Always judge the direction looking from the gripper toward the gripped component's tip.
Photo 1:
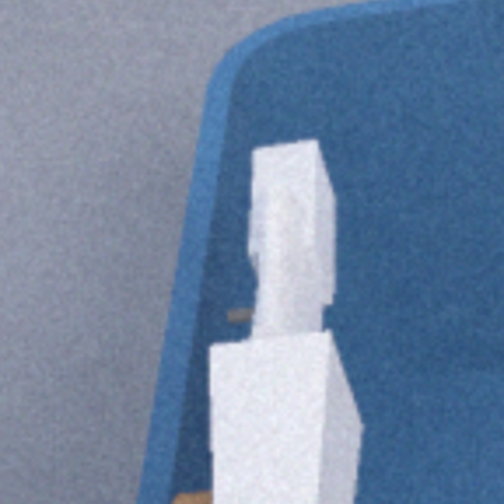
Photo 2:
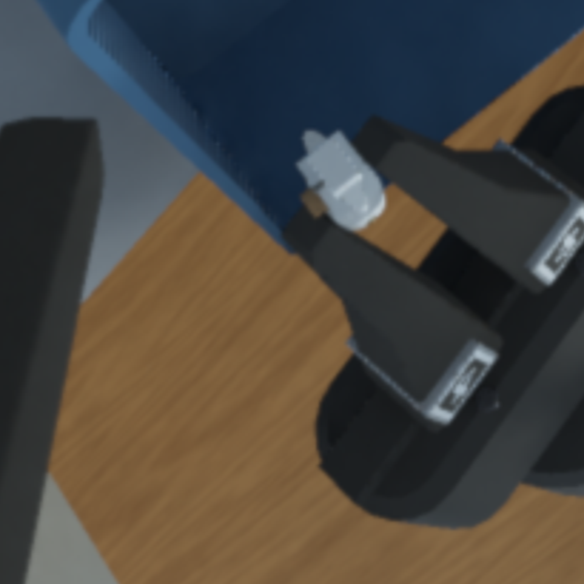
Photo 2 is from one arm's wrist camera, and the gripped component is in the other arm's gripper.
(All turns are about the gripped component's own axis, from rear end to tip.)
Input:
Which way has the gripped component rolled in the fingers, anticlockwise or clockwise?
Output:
Anticlockwise
